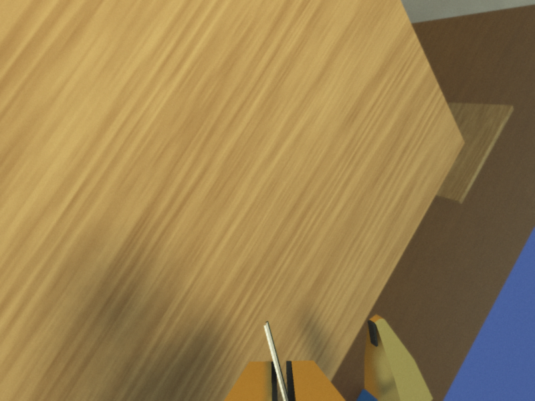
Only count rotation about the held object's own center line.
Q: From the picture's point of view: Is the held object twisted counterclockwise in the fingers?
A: Yes
